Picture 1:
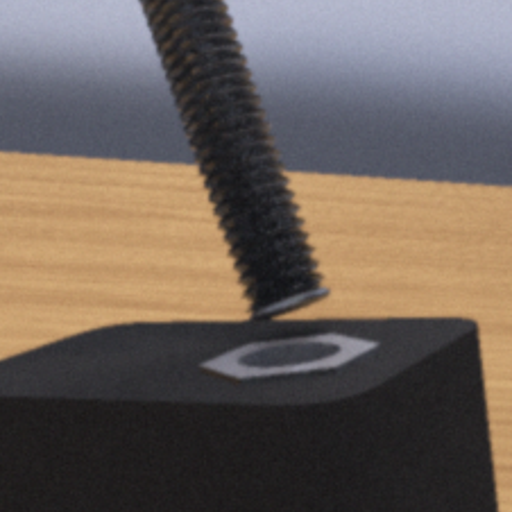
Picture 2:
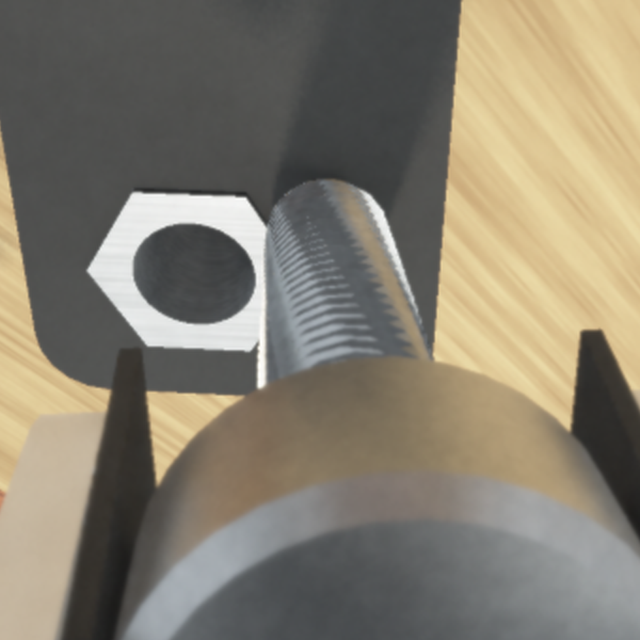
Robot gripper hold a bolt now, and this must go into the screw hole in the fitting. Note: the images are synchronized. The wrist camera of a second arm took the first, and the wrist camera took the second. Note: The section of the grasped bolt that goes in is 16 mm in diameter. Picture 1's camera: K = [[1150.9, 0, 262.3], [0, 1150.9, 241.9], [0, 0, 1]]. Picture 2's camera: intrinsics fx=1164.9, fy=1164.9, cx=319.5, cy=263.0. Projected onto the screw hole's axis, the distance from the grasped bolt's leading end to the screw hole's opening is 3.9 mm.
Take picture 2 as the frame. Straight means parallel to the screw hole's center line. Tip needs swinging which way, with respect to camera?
Toward the camera.

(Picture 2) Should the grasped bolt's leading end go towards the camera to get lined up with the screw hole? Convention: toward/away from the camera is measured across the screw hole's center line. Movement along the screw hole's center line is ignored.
no

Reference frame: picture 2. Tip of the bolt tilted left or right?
Left
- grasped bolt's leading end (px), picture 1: (291, 308)
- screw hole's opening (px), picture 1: (289, 354)
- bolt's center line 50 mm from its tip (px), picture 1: (202, 56)
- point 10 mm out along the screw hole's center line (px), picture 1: (281, 294)
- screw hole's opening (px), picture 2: (194, 275)
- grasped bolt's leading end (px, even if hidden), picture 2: (325, 236)
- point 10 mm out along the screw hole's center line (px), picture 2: (182, 320)
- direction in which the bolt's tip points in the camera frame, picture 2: [-0.04, -0.29, 0.96]
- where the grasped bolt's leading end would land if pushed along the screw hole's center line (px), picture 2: (327, 219)
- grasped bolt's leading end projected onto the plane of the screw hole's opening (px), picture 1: (294, 330)
